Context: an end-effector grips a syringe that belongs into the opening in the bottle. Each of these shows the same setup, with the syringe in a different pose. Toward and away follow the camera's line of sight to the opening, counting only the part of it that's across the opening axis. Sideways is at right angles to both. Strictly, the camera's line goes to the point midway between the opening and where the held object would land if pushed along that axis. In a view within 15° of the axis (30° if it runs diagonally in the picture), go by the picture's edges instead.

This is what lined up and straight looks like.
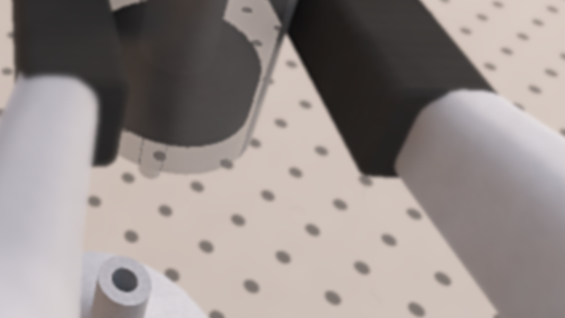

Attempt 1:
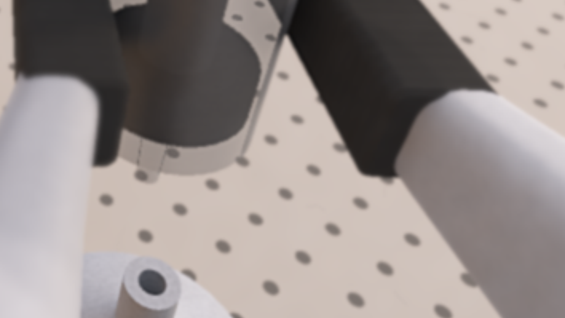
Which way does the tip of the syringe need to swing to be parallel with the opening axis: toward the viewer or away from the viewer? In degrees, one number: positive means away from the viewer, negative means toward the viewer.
+2
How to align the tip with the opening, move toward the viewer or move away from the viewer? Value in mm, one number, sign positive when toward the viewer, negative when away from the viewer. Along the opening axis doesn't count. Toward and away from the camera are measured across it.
+2.2
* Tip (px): [146, 175]
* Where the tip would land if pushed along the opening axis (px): [128, 259]

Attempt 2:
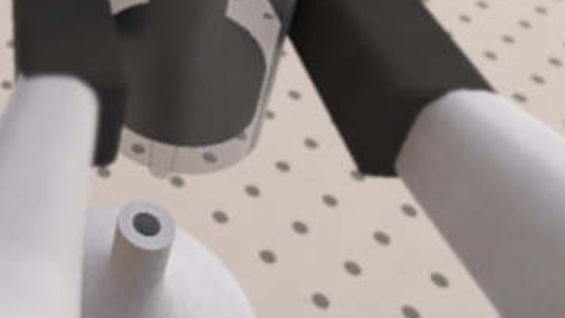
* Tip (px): [160, 170]
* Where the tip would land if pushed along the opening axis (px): [147, 224]

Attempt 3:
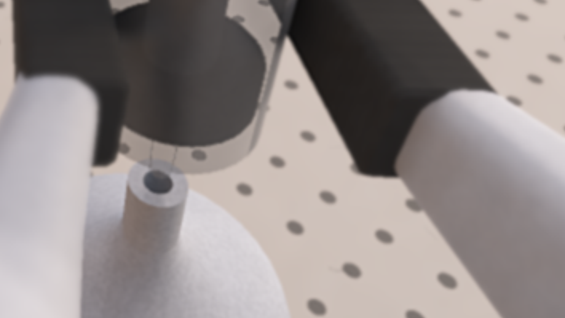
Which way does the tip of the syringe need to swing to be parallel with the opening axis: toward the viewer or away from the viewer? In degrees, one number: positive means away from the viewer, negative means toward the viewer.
0
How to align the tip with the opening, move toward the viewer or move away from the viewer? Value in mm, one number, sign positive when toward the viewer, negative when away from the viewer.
-0.2
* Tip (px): [160, 169]
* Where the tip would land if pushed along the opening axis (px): [158, 183]
